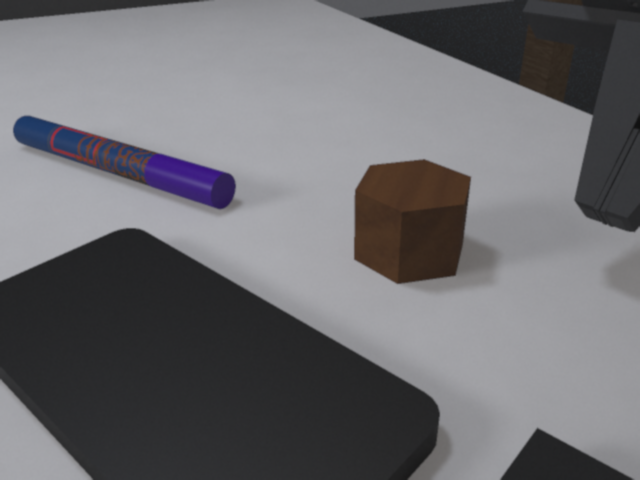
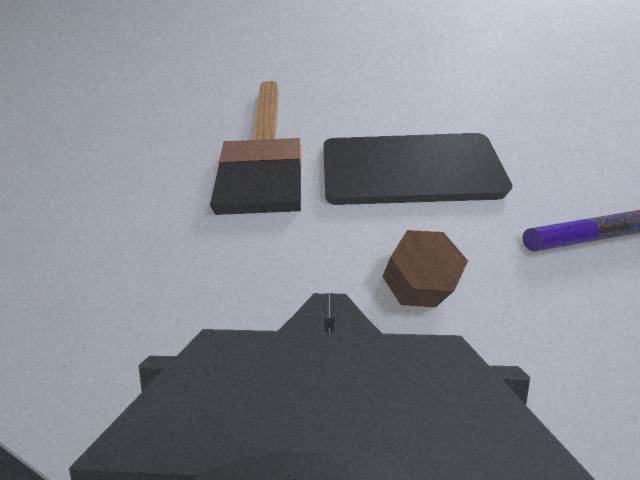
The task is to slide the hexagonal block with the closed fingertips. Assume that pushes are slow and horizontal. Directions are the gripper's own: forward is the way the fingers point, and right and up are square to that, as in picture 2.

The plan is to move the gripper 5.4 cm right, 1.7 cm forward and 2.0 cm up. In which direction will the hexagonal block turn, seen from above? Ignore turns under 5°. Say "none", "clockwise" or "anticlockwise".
none

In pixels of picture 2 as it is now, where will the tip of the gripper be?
(422, 264)

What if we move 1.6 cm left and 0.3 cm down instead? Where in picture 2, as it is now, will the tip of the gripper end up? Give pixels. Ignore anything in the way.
(300, 312)

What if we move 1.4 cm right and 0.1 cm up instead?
(356, 305)

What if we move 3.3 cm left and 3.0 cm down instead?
(270, 355)

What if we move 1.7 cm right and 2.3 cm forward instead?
(356, 293)

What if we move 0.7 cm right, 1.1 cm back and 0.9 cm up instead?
(344, 300)

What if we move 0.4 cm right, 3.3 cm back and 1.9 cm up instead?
(338, 297)
